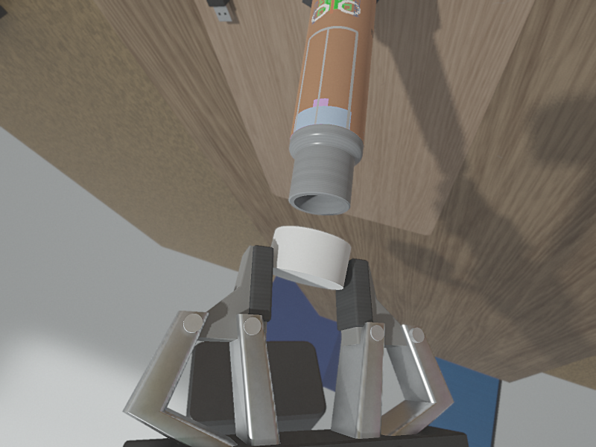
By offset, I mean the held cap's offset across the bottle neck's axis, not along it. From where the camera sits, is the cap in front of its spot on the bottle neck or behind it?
behind

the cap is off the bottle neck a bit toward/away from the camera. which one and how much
away, 1.6 mm

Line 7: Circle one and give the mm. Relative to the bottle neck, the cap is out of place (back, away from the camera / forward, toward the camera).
Back, away from the camera, 1.6 mm

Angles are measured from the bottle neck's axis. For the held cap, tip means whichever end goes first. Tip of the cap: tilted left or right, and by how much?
Right by 6°

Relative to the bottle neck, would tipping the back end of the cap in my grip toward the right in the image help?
Yes

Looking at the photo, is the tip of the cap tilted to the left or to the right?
To the right.

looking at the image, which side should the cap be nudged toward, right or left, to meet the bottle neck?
right

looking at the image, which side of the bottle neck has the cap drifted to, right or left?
left
